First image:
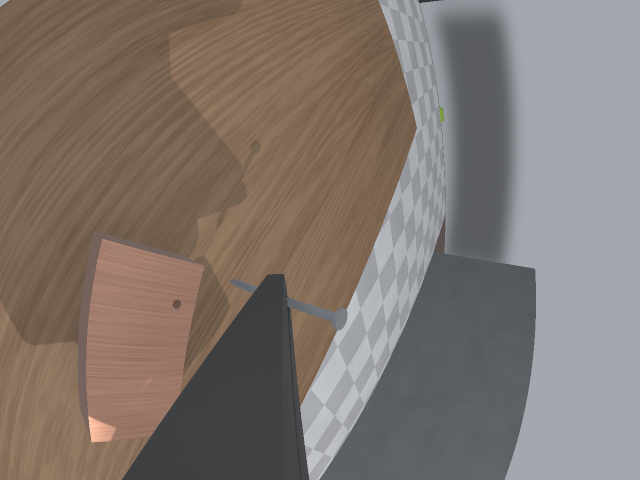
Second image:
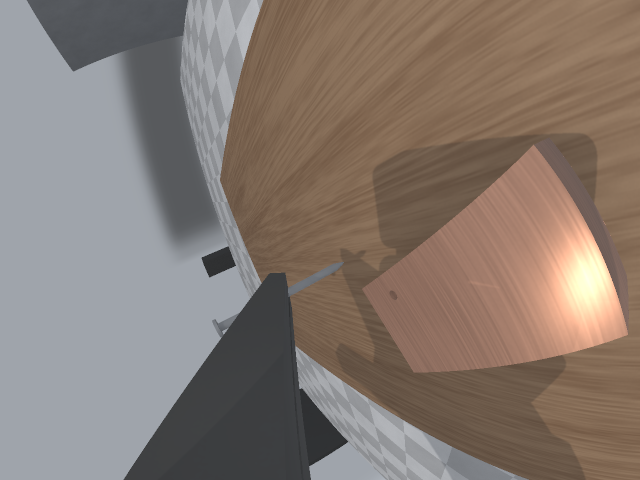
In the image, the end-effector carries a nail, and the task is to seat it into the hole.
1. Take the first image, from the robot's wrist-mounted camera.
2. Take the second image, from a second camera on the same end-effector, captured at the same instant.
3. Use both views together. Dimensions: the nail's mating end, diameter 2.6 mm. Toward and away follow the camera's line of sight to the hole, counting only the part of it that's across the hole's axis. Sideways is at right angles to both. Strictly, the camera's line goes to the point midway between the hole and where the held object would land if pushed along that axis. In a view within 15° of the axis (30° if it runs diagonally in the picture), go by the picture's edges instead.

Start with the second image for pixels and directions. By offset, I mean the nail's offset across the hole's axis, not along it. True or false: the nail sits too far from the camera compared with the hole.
True
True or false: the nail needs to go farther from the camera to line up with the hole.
False
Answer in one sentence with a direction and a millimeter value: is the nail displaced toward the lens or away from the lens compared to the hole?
It is displaced 13.0 mm away from the lens.
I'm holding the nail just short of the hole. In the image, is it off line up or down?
up
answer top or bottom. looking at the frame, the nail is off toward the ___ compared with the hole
top
